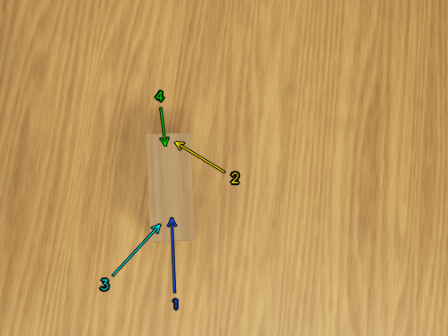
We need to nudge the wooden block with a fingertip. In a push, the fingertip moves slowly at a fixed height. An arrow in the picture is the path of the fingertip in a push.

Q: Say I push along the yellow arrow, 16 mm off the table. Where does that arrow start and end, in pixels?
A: From (224, 171) to (175, 142)

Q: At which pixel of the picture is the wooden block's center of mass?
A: (170, 189)

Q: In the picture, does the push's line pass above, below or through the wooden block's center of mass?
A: Above it

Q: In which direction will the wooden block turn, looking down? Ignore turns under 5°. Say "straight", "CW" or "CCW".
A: CCW
